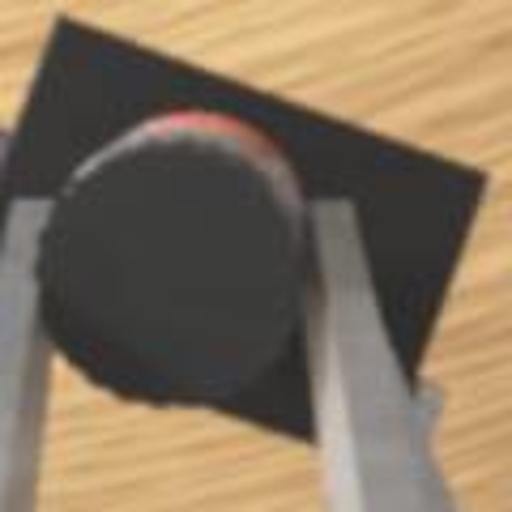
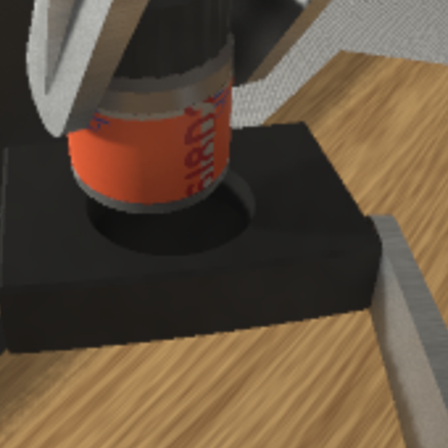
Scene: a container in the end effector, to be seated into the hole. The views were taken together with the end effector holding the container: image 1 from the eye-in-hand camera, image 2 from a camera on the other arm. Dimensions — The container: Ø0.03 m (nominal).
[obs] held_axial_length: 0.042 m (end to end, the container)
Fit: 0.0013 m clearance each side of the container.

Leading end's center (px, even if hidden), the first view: (196, 219)
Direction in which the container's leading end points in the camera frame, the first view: [0.10, 0.04, 0.99]
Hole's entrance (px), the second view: (170, 201)
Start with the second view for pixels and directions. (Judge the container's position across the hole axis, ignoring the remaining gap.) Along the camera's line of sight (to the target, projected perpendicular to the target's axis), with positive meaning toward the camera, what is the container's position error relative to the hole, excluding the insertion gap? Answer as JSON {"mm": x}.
{"mm": -4}
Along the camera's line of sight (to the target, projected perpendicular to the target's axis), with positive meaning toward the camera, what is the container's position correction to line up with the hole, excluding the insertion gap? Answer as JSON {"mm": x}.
{"mm": 4}
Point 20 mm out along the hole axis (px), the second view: (170, 110)
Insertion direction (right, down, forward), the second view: [-0.01, 0.89, 0.45]
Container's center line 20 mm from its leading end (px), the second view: (147, 80)
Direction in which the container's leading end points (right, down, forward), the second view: [0.00, 0.82, 0.58]
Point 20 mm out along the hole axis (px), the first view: (206, 266)
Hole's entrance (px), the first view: (203, 257)
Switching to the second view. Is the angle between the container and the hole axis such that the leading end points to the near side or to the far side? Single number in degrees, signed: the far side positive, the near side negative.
9
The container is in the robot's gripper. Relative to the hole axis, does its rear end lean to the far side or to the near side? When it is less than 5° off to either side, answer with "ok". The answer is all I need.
Near side
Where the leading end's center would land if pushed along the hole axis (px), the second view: (151, 188)
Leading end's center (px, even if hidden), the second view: (150, 165)
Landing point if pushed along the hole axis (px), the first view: (195, 218)
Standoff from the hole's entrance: 5 mm
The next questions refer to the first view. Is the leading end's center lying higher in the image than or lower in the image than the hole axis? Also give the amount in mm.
6 mm higher
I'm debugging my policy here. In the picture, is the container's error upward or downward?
Upward
